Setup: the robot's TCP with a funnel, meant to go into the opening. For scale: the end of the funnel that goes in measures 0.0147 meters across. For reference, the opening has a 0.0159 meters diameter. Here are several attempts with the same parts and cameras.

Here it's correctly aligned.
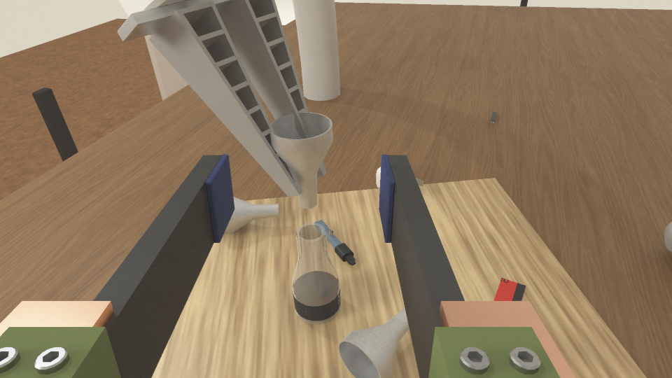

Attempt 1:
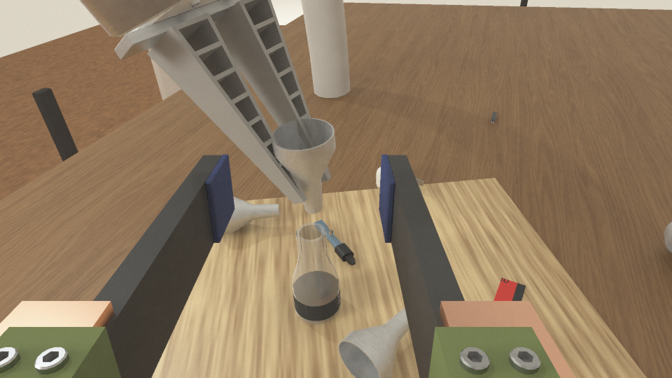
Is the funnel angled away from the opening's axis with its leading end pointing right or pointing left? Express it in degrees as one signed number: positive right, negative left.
+3

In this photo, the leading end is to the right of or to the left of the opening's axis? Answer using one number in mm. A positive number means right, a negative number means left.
+3

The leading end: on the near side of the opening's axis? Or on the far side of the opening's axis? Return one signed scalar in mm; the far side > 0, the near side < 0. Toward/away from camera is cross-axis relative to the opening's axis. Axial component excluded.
-1

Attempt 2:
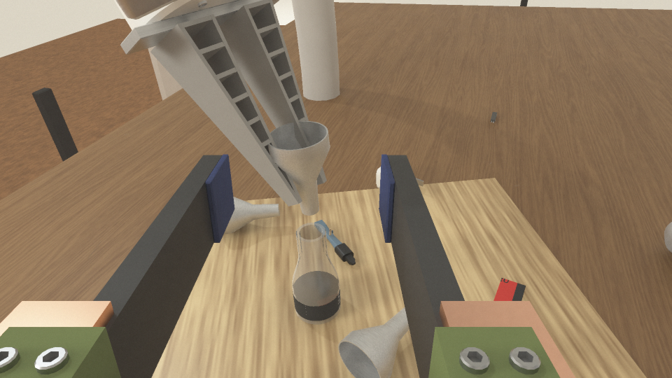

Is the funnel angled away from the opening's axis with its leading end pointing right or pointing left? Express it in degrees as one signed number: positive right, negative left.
+4

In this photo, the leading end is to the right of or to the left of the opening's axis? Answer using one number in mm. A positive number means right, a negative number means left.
+1

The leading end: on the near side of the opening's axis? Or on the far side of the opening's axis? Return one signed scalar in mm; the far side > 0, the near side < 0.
+1

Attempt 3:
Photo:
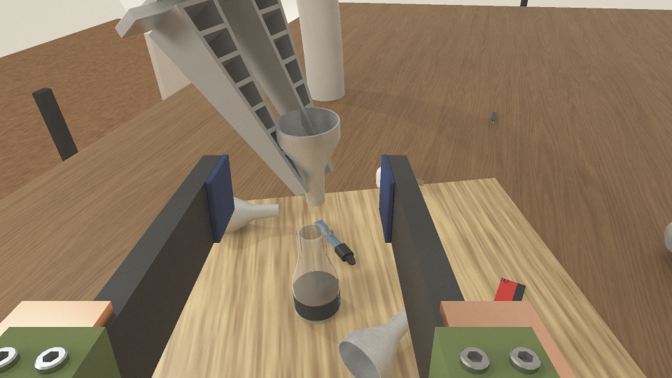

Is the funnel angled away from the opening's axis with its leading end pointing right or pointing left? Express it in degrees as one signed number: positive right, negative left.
+1

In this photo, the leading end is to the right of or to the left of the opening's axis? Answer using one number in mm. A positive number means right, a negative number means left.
+5

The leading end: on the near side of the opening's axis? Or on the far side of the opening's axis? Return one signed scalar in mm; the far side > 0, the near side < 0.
-5

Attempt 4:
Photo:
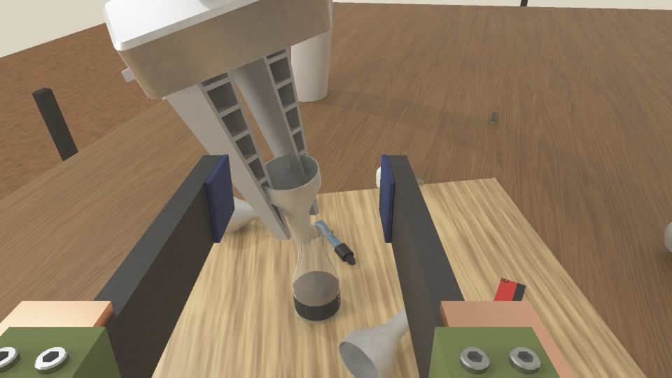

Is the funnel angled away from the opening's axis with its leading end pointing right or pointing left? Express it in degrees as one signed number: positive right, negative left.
+4

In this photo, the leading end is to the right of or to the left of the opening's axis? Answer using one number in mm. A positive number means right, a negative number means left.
-6

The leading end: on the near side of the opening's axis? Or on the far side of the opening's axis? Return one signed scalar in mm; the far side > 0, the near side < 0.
-7

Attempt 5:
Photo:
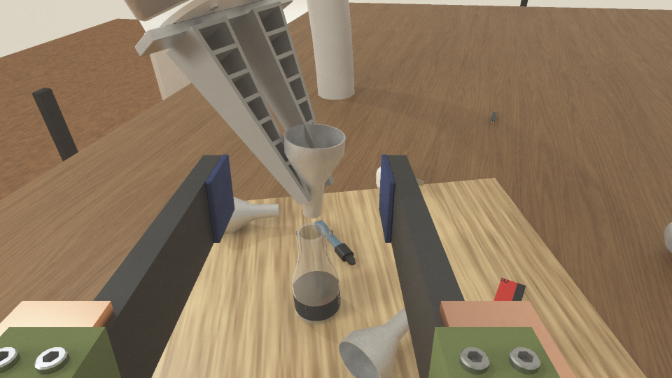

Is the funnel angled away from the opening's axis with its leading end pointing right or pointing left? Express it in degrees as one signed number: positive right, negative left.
-6

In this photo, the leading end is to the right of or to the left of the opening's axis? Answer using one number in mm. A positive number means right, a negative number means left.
+2
